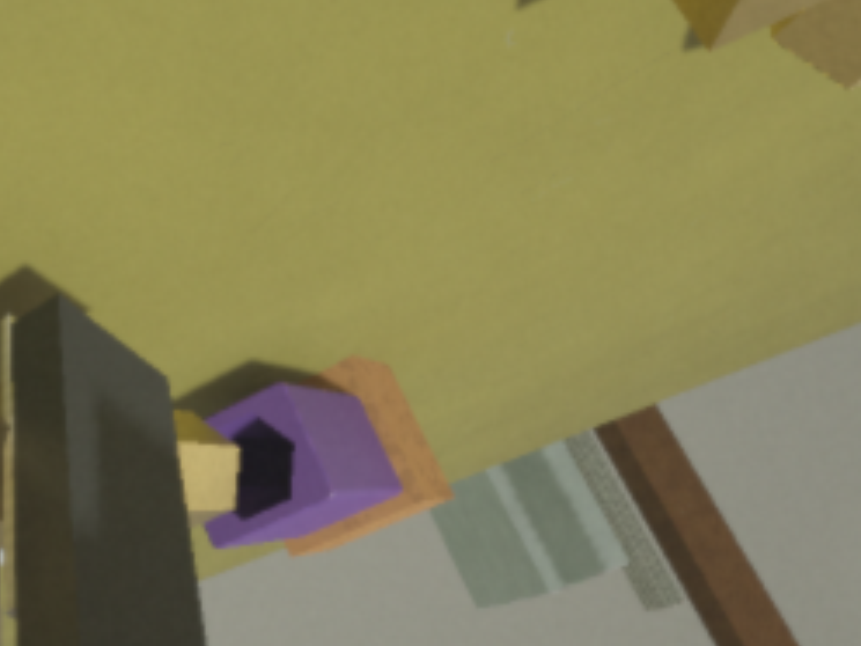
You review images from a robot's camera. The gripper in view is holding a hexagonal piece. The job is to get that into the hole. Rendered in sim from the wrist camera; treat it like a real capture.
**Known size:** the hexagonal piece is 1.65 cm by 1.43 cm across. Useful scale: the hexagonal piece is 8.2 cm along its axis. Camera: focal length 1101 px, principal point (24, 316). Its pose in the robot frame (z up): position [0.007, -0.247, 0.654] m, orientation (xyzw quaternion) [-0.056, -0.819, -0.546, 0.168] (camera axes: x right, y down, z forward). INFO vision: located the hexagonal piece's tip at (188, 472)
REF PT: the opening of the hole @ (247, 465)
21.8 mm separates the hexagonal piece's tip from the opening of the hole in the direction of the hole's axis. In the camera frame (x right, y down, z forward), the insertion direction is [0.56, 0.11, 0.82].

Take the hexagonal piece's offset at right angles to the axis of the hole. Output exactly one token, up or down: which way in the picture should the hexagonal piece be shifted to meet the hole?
up
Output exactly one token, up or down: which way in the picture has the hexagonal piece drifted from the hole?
down
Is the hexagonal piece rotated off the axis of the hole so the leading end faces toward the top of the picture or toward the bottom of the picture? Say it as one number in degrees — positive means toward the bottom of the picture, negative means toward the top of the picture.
1
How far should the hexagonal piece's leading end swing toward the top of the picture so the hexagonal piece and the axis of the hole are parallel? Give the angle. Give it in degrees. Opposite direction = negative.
1
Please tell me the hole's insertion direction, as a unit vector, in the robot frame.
[-0.67, 0.75, 0.00]
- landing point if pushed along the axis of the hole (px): (249, 471)
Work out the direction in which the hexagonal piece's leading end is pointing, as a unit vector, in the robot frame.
[-0.63, 0.78, -0.01]
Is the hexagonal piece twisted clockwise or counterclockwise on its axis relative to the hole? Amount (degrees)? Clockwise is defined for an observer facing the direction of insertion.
0°
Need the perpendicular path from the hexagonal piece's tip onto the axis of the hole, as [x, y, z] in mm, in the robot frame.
[0.0, 0.0, -0.9]
